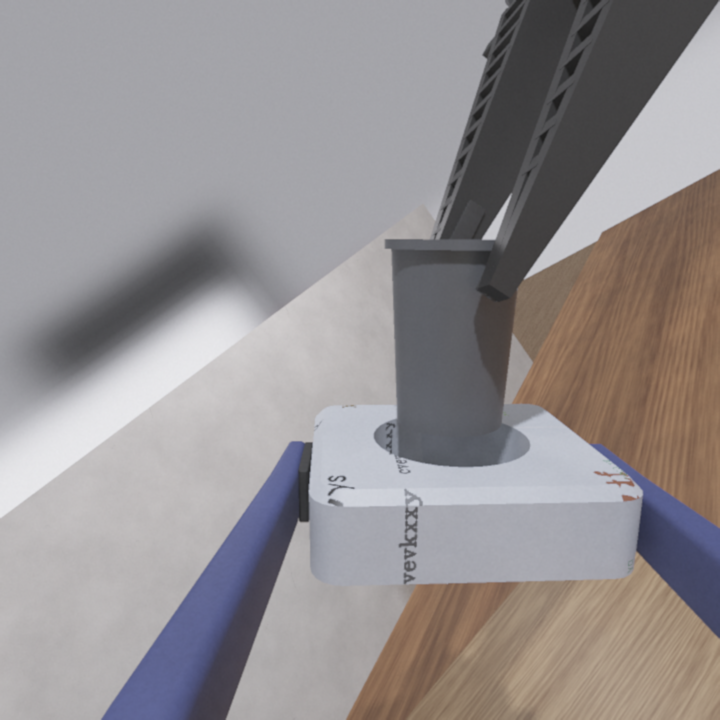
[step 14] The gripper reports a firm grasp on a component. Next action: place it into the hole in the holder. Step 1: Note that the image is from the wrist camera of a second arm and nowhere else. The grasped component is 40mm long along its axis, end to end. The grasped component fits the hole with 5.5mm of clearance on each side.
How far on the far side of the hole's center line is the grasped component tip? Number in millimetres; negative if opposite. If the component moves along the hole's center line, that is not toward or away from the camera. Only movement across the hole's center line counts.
3.0

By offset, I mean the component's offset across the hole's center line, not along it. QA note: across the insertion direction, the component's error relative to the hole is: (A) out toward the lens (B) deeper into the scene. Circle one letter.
B

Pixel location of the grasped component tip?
(448, 419)

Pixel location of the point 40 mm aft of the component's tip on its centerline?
(455, 240)

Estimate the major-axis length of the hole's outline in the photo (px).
157 px

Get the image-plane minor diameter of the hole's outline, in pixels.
53 px

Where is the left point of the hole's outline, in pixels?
(374, 432)

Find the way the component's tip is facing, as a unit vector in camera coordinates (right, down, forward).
[-0.01, 0.98, 0.21]

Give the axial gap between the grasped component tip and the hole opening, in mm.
3.1 mm

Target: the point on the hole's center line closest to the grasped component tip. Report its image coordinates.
(450, 423)

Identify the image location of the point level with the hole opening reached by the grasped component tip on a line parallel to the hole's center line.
(447, 432)
